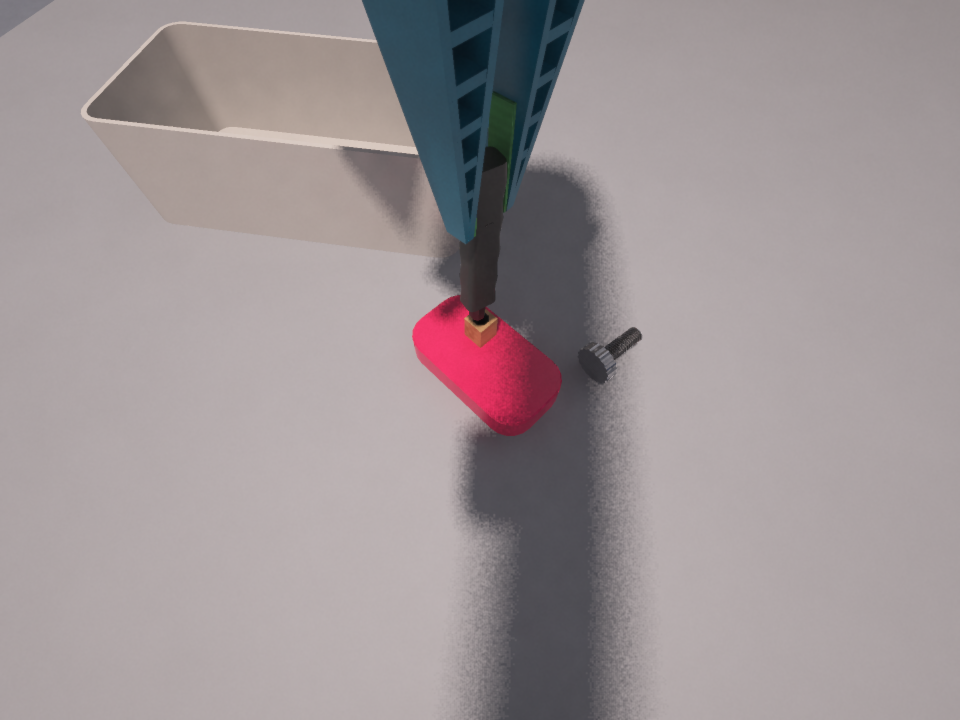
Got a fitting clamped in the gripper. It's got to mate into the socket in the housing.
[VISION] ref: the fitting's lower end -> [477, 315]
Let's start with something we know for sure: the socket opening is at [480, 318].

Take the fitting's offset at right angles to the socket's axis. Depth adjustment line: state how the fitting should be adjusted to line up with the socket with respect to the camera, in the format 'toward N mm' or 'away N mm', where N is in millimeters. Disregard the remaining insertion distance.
away 4 mm
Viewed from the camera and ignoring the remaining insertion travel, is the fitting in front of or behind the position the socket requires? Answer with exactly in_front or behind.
in_front
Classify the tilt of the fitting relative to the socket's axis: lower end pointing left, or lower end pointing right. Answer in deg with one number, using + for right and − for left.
-1
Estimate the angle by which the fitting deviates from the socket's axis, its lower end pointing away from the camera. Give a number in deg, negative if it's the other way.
-1
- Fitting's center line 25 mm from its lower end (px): [478, 275]
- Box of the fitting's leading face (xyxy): [470, 309, 483, 320]
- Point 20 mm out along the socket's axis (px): [481, 290]
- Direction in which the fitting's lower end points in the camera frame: [-0.03, 0.50, 0.86]
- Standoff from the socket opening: 8 mm
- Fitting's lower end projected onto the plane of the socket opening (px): [476, 325]
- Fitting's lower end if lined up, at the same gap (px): [481, 307]
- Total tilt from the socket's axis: 2°
